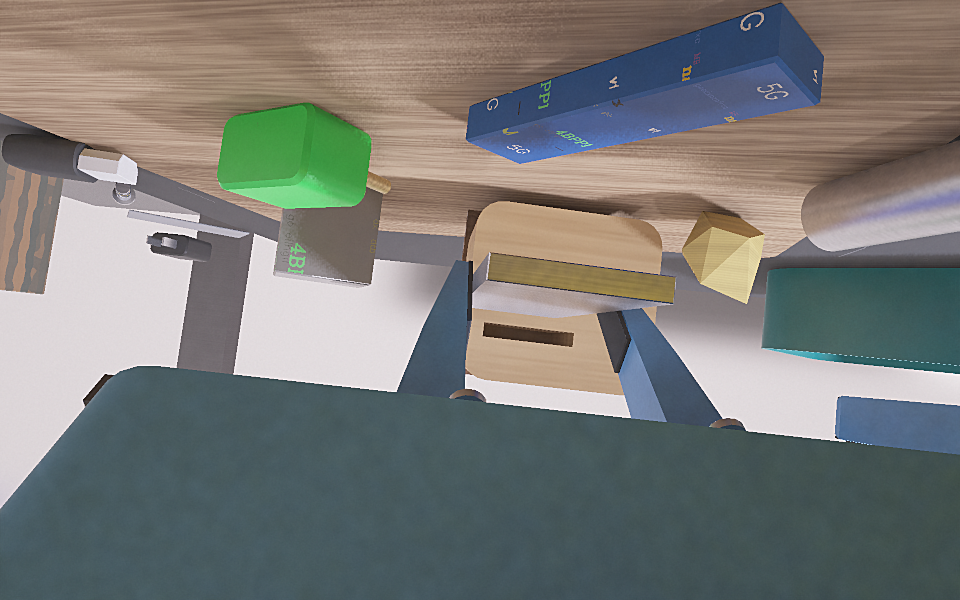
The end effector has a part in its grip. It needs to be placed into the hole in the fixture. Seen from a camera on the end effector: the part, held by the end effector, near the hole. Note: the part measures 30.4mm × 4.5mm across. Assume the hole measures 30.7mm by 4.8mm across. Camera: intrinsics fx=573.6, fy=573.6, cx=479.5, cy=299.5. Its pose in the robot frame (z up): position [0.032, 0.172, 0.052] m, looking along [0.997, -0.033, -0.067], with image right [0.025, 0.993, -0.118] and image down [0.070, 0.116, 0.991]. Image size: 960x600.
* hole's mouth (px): (528,334)
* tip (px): (508,305)
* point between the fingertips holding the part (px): (535,285)
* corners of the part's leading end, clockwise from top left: (460,291), (556,303), (555,318), (458,306)
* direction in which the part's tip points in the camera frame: [-0.09, 0.06, 0.99]
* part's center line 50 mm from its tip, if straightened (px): (538,294)
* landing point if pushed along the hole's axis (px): (502,307)
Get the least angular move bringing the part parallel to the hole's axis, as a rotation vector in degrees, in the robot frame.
[0, 0, 0]
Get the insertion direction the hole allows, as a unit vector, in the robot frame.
[0.99, -0.11, 0.00]
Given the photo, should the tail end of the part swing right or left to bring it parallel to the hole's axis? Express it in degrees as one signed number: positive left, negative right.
0
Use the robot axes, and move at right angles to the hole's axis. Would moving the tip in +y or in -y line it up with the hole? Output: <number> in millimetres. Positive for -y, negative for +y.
-10
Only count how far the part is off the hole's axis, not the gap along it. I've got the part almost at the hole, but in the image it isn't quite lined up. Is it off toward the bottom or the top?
top
